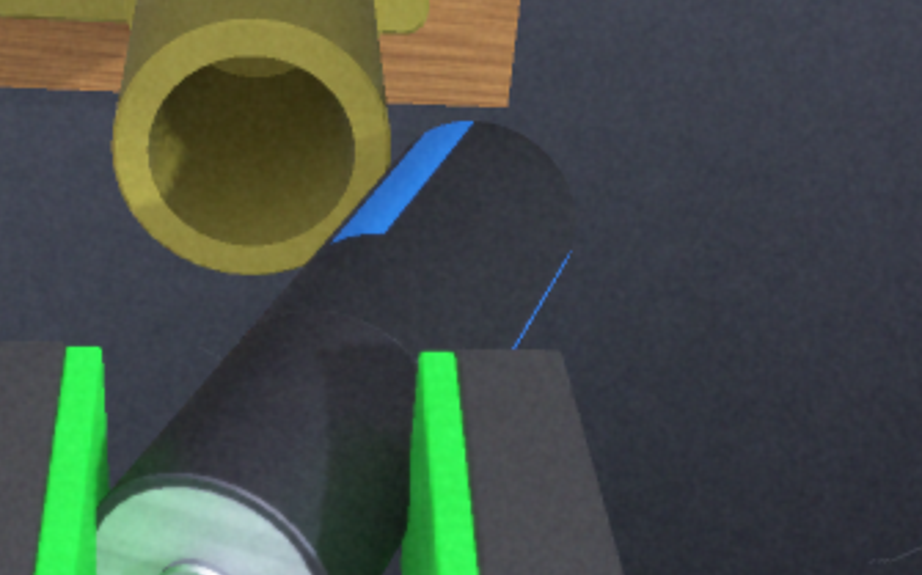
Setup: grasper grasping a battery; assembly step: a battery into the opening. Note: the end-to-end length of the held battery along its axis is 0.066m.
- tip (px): [480, 212]
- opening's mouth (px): [251, 153]
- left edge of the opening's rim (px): [148, 164]
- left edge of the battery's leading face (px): [386, 208]
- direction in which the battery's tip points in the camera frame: [0.37, -0.46, 0.81]
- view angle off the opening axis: 25°
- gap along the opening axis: 4 mm
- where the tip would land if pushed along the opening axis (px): [475, 191]
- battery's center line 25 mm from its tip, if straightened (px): [508, 349]
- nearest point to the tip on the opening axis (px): [250, 173]

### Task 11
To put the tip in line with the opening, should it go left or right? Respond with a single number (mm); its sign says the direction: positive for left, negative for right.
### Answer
21

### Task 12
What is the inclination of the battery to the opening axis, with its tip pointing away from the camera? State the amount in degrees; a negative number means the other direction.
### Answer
4

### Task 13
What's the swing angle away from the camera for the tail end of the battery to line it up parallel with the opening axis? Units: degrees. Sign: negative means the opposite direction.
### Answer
4

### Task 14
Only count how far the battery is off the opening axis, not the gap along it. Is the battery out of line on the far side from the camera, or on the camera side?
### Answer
On the far side from the camera, 6 mm.

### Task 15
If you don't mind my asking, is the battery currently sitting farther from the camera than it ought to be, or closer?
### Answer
farther

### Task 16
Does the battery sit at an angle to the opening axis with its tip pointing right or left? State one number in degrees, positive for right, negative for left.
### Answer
21
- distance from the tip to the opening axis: 22 mm
